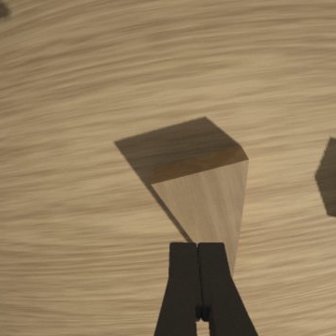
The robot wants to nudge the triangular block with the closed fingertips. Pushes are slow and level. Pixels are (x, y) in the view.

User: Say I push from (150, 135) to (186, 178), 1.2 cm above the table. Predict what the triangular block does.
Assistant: It slides along with almost no turn.
